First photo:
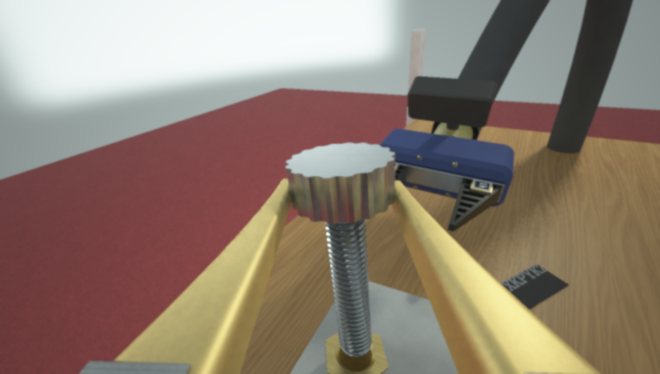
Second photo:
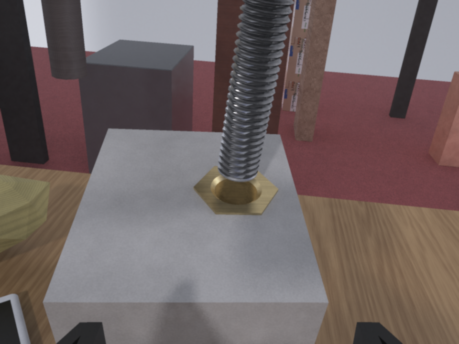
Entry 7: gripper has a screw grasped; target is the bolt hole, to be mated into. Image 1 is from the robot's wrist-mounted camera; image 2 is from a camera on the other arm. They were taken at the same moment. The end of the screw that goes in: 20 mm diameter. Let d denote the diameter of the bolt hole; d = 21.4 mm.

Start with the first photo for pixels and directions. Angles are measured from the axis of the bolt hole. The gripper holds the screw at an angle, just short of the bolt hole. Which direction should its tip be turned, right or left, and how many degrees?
Left, 4 degrees

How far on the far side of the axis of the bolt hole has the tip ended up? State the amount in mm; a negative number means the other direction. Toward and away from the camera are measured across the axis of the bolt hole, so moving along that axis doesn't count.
-1

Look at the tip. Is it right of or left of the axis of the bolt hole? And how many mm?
0 mm
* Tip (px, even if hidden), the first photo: (355, 342)
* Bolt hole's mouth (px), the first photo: (355, 352)
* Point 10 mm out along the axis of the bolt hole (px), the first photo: (355, 341)
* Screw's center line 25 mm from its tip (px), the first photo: (353, 312)
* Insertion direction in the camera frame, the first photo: [0.03, 0.91, 0.40]
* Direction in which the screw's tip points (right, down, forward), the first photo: [0.10, 0.91, 0.40]
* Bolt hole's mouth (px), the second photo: (236, 188)
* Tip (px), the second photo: (237, 170)
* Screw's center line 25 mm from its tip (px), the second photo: (245, 124)
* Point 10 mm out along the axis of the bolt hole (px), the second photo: (237, 171)
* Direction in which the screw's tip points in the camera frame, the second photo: [-0.13, 0.82, 0.55]
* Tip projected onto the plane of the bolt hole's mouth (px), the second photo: (235, 187)
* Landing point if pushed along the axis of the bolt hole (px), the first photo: (355, 353)
